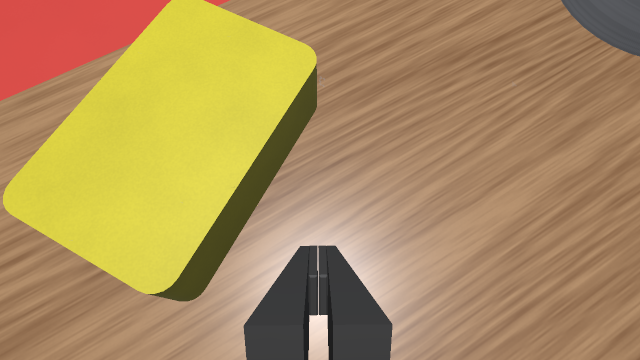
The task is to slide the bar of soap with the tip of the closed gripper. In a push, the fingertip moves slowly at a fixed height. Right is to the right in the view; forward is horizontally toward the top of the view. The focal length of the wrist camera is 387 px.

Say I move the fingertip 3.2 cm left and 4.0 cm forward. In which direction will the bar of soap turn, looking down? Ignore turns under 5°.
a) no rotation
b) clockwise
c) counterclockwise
c

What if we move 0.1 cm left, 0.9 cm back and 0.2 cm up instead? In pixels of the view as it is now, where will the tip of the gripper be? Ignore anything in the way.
(314, 293)

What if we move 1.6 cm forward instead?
(318, 212)

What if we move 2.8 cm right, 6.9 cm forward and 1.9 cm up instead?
(403, 38)
